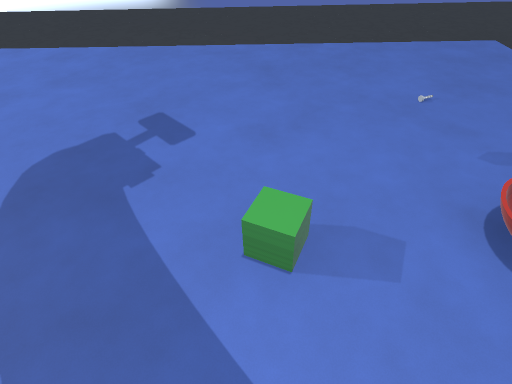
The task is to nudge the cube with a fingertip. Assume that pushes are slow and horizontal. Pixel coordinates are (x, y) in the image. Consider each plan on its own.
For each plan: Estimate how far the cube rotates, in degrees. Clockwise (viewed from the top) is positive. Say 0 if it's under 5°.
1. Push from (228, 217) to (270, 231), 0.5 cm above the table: 16
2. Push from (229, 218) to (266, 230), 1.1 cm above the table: 0
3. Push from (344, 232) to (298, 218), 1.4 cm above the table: -31
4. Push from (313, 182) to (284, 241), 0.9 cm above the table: 20
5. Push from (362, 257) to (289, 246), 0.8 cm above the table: 27
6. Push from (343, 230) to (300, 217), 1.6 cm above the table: -28
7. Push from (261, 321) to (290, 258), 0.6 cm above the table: -18
